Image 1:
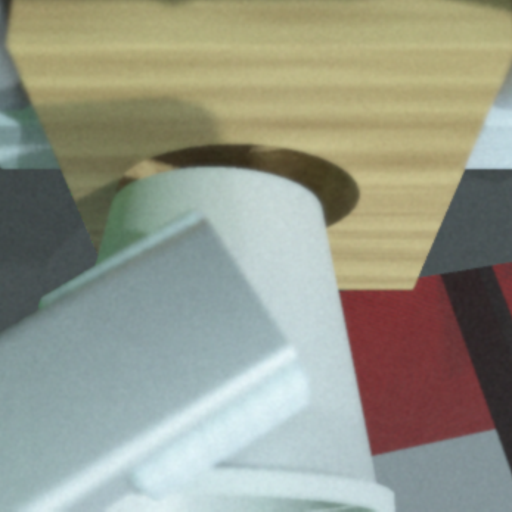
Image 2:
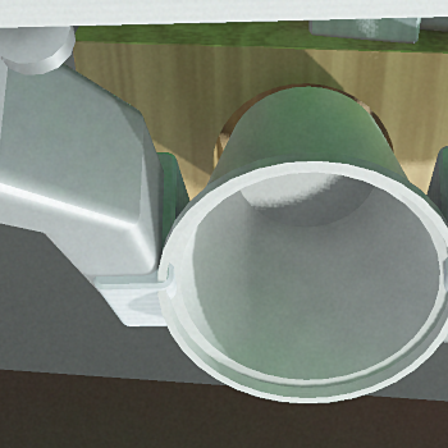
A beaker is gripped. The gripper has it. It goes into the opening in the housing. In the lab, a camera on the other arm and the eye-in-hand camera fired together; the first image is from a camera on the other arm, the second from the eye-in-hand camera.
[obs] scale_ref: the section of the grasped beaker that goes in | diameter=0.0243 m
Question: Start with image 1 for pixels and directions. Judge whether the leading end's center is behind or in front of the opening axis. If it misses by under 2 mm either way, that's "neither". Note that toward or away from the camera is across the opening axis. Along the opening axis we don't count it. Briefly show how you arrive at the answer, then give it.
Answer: Image 1: leading end at (216, 213), opening at (238, 198)
Image 2: leading end at (306, 162), opening at (303, 169)
Let g be the gap along the axis, d the offset away from image 1's camera, and s the offset to the right in image 1
s ≈ -2.5 mm
In image 1 it looks 1.7 mm out along the axis: 0.91 g + 0.41 d = 1.7
In image 2 it looks 0.4 mm across the axis (right is positive): -1.0 d - 0.09 s = 0.4
Solving: g = 1.9 mm, d = -0.2 mm
Final answer: neither

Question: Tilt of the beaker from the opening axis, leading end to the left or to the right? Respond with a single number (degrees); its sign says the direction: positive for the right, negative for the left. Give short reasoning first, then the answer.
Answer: Leading end at (216, 213)
30 mm back along its center line: (209, 484)
If it were straight, that would be at (210, 484)
The difference has a component of 1.2 px to the left
At about 9.85 px/mm, that's 1.2 / 9.85 = 0.1 mm
Its back end leans asin(0.1 / 30) = 0° that way
Final answer: 0

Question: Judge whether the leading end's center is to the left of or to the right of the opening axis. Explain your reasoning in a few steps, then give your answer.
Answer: Leading end at (216, 213), opening at (238, 198)
Gap along the axis ≈ 2.0 mm
Pushed straight in, it lands at (217, 197)
Its miss has a component of 21.1 px to the left
Scale that way ≈ 8.53 px/mm
Offset = 21.1 / 8.53 = 2.5 mm
Final answer: left
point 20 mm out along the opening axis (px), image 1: (236, 367)
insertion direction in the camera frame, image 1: [0.00, -0.89, 0.46]
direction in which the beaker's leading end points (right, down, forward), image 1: [0.00, -0.89, 0.46]
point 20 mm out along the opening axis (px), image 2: (305, 242)
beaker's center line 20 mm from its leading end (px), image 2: (308, 235)
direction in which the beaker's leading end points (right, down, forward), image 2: [-0.01, -0.64, 0.77]
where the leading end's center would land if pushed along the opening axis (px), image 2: (306, 155)
